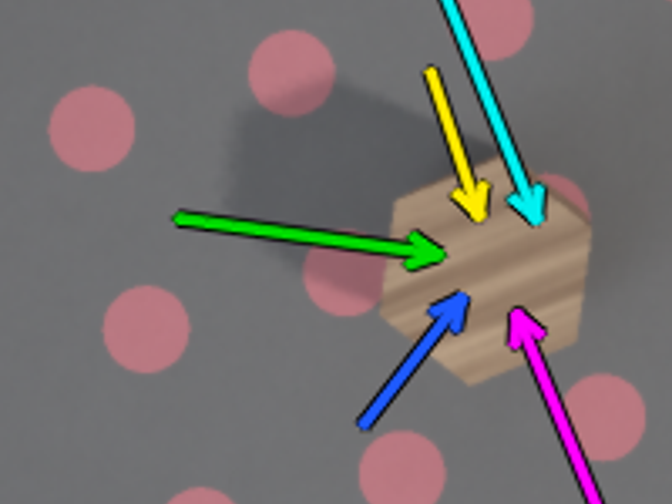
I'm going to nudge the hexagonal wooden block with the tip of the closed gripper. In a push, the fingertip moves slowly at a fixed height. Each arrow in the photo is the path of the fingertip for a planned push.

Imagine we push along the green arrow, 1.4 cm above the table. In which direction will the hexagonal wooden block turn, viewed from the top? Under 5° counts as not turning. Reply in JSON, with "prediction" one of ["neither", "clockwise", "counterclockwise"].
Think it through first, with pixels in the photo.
The push goes from (179, 218) to (438, 254).
In the photo, it goes mostly right.
The center of mass is at (490, 259).
The push's line passes through the center of mass.
Pushing right, through the center of mass, slides it with almost no turn.
Answer: {"prediction": "neither"}
